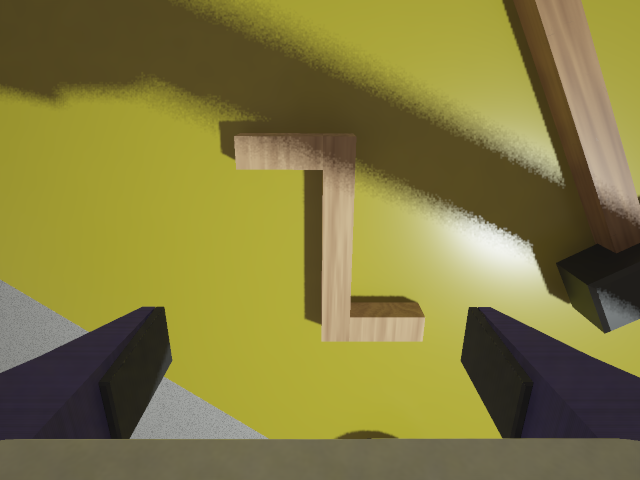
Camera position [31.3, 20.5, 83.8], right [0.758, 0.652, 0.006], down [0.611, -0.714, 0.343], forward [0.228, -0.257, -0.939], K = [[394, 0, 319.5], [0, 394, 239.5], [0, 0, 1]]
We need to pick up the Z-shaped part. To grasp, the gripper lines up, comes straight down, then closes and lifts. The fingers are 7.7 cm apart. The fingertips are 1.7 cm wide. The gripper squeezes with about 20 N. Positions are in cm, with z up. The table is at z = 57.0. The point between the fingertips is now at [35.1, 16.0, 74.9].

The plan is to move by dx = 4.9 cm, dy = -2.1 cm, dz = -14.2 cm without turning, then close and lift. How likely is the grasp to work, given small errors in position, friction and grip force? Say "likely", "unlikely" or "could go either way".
unlikely

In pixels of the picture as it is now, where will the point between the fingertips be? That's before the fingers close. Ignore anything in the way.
[354, 271]

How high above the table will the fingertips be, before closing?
3.7 cm

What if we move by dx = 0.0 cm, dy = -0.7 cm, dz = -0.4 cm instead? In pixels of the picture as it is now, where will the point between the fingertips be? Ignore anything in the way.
[299, 342]

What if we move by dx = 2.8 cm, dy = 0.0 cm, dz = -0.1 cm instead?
[393, 387]
